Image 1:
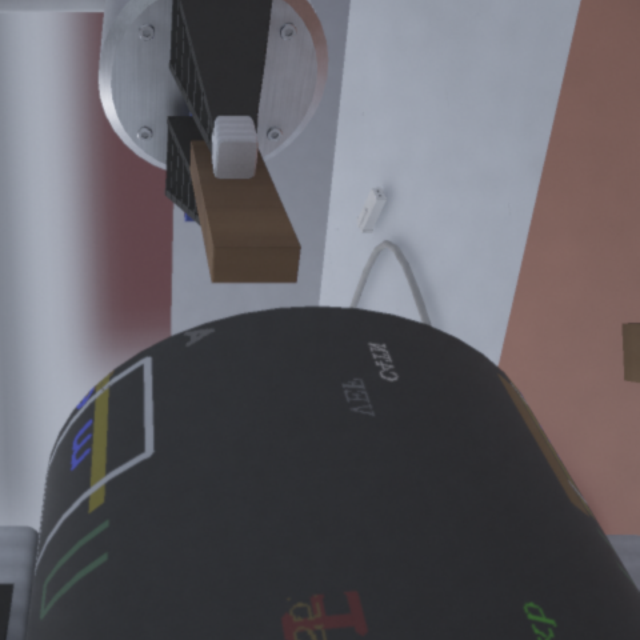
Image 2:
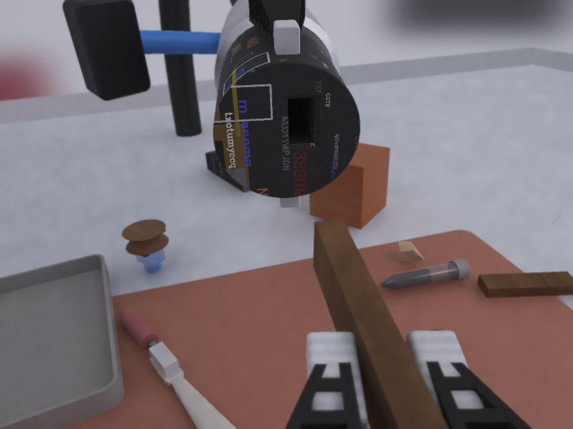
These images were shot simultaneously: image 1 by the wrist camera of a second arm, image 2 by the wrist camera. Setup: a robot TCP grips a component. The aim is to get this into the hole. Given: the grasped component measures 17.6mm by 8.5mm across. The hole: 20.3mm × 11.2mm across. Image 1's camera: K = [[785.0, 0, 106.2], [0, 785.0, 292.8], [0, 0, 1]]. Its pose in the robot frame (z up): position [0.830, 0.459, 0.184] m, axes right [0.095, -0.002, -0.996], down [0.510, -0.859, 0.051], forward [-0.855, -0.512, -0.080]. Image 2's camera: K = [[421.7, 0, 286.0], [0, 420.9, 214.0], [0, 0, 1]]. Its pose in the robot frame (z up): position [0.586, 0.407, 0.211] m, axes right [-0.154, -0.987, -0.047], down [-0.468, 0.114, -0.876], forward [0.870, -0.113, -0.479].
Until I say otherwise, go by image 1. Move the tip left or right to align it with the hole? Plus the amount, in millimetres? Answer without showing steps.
left, 10.6 mm

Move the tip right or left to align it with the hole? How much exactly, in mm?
left, 10.6 mm

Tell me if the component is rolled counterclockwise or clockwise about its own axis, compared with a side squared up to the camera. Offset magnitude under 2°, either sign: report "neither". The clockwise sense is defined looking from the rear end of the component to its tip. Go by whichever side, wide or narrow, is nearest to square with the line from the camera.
counterclockwise

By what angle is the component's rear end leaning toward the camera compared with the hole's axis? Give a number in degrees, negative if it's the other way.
-5

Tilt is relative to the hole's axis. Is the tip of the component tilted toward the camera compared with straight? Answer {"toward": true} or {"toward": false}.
{"toward": true}

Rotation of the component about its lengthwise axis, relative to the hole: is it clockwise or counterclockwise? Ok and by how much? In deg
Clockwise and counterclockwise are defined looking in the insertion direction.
0°

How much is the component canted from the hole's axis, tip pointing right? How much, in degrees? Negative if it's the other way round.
1

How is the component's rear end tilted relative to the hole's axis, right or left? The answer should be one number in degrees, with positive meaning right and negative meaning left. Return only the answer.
-1
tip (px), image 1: (255, 266)
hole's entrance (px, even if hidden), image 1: (235, 526)
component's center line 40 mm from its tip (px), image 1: (233, 192)
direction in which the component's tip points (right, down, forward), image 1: [-0.03, 0.49, -0.87]
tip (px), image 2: (326, 242)
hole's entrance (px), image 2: (301, 123)
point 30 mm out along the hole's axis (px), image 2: (311, 157)
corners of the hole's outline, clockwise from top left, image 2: (288, 100), (315, 99), (314, 144), (288, 146)
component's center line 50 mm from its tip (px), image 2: (388, 387)
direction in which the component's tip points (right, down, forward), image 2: [-0.18, -0.57, 0.80]
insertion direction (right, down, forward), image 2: [-0.09, -0.58, 0.81]
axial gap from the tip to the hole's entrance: 65.2 mm
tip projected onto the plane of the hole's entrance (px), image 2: (301, 147)
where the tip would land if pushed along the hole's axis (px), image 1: (316, 527)
